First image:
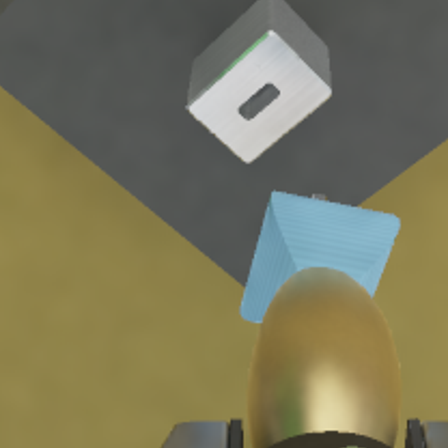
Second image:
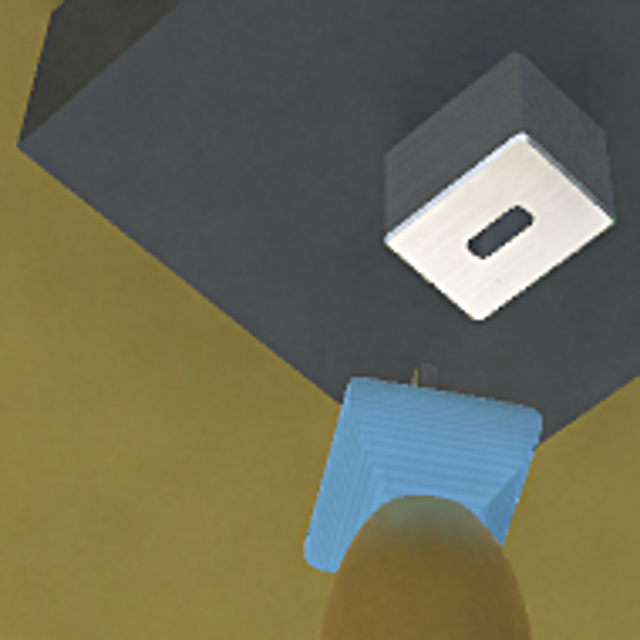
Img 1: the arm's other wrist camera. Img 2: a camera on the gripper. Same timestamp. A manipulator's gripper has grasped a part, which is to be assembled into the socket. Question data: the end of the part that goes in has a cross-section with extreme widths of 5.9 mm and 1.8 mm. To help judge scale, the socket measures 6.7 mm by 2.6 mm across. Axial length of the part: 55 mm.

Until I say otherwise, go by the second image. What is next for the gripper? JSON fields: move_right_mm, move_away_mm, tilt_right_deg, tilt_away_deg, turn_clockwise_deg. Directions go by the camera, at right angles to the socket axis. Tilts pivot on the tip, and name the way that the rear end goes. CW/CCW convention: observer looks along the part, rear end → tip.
{"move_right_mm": 7.2, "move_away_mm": 2.2, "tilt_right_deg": 0, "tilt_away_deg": 0, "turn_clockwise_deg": 34}
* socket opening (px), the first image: (258, 101)
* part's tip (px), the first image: (314, 212)
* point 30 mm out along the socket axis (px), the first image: (254, 224)
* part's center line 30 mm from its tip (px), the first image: (322, 380)
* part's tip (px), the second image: (420, 392)
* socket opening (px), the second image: (499, 232)
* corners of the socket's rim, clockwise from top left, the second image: (462, 244), (518, 202), (538, 220), (482, 262)
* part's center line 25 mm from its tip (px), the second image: (421, 619)
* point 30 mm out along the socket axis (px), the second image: (513, 454)
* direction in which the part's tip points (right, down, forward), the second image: [-0.01, -0.59, 0.81]
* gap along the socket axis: 24.7 mm
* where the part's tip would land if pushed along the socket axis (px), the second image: (418, 215)
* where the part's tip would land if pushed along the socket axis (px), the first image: (309, 114)
